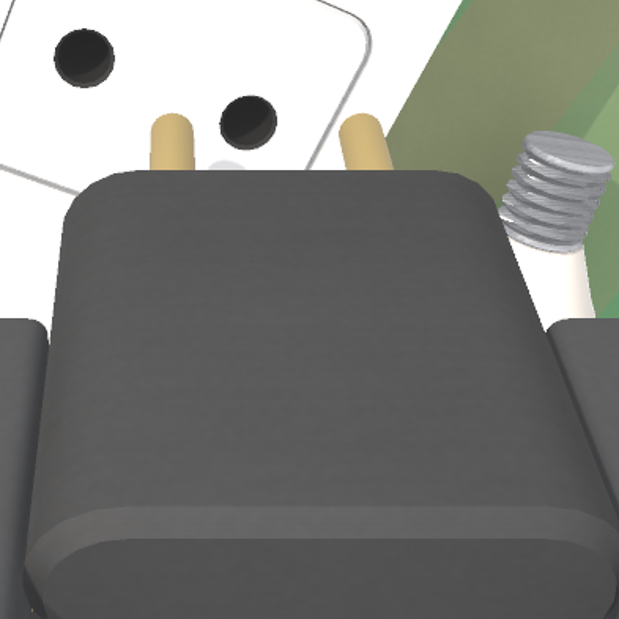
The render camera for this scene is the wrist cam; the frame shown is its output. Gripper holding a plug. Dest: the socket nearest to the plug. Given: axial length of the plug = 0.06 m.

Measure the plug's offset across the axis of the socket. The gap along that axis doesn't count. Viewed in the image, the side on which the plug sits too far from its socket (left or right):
Right
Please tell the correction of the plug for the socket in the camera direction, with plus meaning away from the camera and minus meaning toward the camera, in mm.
-4 mm
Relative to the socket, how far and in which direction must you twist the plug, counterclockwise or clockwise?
Twist it 24° clockwise.
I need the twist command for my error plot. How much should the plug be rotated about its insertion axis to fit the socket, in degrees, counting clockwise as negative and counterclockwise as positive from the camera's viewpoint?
-24°
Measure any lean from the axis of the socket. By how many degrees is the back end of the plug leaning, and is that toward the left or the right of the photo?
7°, toward the left.
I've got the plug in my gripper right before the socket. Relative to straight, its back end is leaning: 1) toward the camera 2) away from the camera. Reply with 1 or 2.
2
